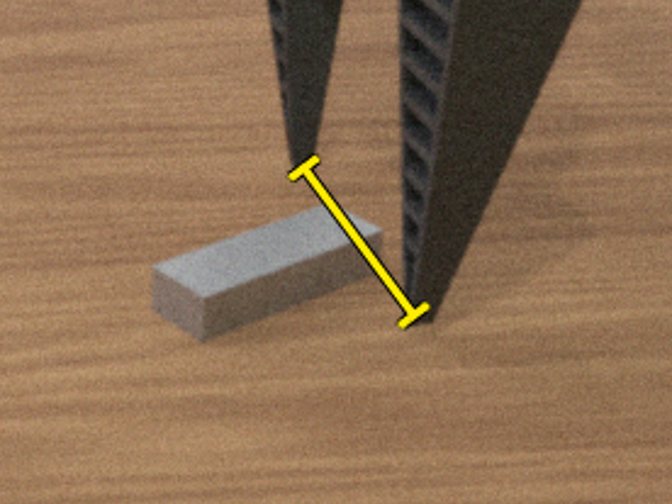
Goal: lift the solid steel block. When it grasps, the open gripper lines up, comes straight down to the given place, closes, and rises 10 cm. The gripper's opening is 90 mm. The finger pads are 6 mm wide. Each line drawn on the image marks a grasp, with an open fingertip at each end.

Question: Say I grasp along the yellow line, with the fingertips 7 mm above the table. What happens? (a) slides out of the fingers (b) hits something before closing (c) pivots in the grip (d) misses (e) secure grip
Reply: a
